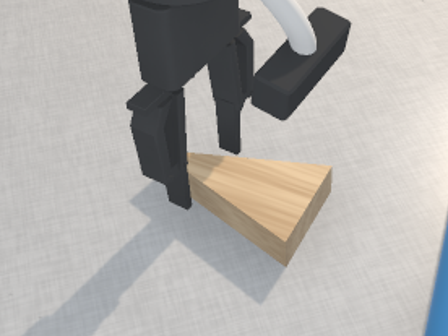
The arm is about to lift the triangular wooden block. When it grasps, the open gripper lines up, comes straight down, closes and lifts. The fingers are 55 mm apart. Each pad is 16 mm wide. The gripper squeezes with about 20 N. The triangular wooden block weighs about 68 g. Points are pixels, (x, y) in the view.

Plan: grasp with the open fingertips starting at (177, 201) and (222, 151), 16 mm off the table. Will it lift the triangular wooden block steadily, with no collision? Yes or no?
Yes
